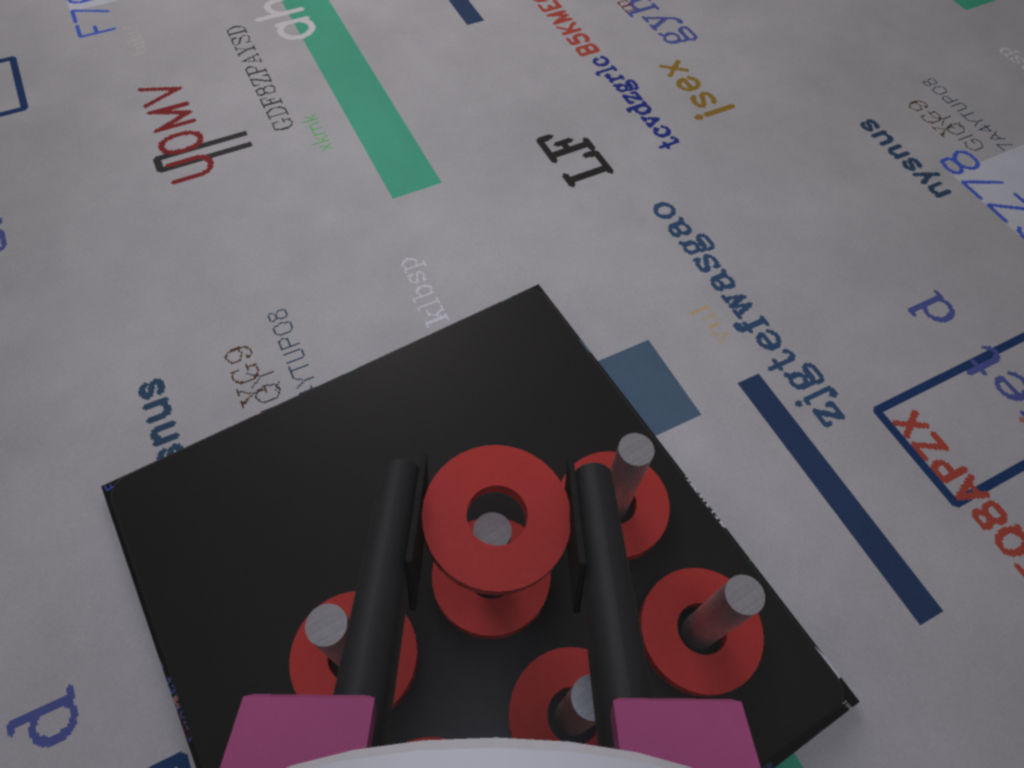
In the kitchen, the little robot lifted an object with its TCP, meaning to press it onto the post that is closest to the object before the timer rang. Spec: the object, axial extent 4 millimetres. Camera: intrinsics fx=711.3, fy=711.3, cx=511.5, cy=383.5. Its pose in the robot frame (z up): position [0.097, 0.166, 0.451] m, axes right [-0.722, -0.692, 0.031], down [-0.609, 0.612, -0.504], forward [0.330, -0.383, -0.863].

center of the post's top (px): [492, 530]
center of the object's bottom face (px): [495, 520]
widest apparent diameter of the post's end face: 38 px
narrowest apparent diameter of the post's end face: 37 px
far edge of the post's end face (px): [492, 512]
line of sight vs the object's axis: 16°
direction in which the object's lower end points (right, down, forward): [-0.10, 0.45, 0.89]
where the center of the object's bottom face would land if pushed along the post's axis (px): [495, 529]
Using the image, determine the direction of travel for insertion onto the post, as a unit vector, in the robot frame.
[0.00, 0.00, -1.00]
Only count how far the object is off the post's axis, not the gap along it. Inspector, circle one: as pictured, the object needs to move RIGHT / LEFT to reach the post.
Left
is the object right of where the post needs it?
yes
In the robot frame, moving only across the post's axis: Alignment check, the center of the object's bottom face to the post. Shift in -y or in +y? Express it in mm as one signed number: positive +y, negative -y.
1
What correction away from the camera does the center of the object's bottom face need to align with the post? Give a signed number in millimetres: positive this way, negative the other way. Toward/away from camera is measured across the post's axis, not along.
0
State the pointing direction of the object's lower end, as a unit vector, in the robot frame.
[0.09, 0.00, -1.00]
